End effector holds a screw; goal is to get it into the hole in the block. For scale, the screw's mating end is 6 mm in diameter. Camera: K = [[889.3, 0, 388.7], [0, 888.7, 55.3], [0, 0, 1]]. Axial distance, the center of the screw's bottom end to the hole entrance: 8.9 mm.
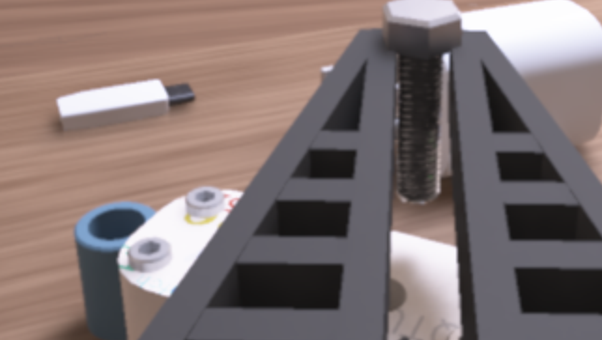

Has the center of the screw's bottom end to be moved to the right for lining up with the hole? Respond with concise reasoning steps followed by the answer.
Bottom at (417, 193), hole at (378, 294)
Gap along the axis ≈ 8.9 mm
Pushed straight in, it lands at (415, 246)
Its miss has a component of 35.1 px to the right
Scale that way ≈ 7.37 px/mm
Offset = 35.1 / 7.37 = 4.8 mm
Final answer: No
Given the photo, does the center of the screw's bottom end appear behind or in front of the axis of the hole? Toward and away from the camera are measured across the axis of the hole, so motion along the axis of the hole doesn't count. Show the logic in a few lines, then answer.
Bottom at (417, 193), hole at (378, 294)
Gap along the axis ≈ 8.9 mm
Pushed straight in, it lands at (415, 246)
Its miss has a component of 48.7 px away from the viewer
Scale that way ≈ 4.66 px/mm
Offset = 48.7 / 4.66 = 10.5 mm
Final answer: Behind
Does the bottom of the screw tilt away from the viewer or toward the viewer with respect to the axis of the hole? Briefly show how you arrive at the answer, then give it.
Bottom at (417, 193)
20 mm back along its center line: (420, 58)
If it were straight, that would be at (423, 60)
The difference has a component of 2.0 px away from the viewer
At about 3.26 px/mm, that's 2.0 / 3.26 = 0.6 mm
Its tail end leans asin(0.6 / 20) = 2° that way, so its bottom points toward the viewer
Final answer: Toward
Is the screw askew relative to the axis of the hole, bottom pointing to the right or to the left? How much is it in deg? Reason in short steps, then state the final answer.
Bottom at (417, 193)
20 mm back along its center line: (420, 58)
If it were straight, that would be at (423, 60)
The difference has a component of 2.8 px to the left
At about 7.82 px/mm, that's 2.8 / 7.82 = 0.4 mm
Its tail end leans asin(0.4 / 20) = 1° that way, so its bottom points to the right
Final answer: 1° right
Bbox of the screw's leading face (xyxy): [396, 182, 438, 204]
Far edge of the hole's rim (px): (379, 275)
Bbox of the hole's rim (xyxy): [349, 275, 406, 313]
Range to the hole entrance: 12.0 cm
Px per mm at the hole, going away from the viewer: 5.0
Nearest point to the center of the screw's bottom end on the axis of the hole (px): (379, 237)
